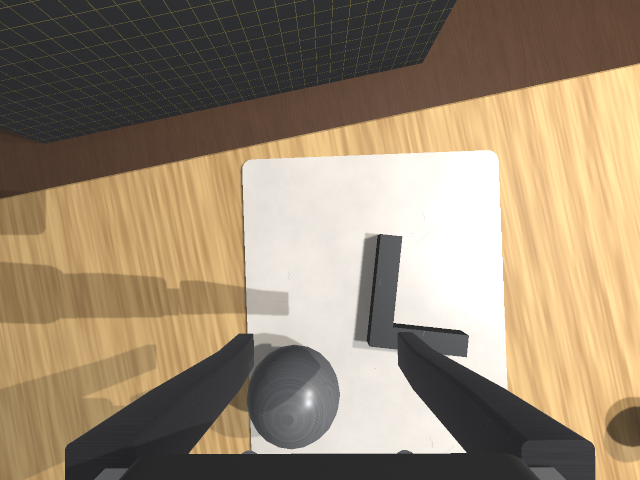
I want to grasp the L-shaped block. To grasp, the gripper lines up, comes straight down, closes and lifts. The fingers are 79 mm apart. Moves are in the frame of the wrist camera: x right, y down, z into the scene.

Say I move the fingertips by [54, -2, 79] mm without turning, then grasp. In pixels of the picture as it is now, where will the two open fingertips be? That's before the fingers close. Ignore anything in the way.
[341, 312] and [439, 311]

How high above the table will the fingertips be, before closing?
23 mm

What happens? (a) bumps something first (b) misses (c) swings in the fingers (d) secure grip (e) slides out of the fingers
b
